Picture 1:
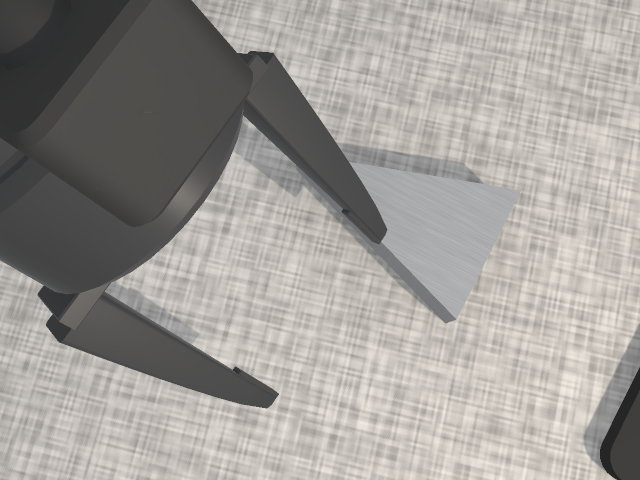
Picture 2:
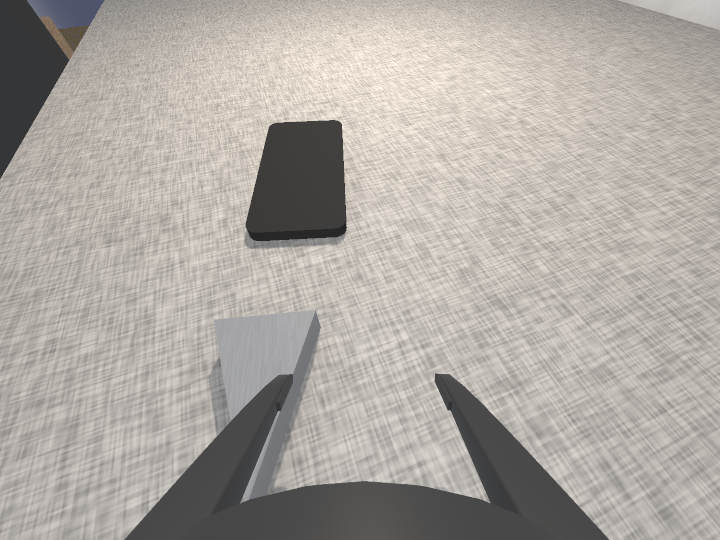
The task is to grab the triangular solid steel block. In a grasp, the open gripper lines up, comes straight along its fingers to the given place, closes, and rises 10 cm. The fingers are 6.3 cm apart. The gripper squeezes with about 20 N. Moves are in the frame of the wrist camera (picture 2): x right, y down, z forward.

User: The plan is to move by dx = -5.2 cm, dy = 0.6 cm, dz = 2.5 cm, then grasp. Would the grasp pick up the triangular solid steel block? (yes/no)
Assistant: yes

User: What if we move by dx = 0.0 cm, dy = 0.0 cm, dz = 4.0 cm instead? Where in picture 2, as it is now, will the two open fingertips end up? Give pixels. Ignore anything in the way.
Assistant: (308, 351) and (416, 351)

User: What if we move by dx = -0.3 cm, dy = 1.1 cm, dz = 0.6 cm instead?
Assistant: (289, 396) and (425, 396)

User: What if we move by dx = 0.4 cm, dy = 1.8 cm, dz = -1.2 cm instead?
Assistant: (295, 433) and (451, 432)

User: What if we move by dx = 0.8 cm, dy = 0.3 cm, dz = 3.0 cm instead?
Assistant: (320, 363) and (434, 362)
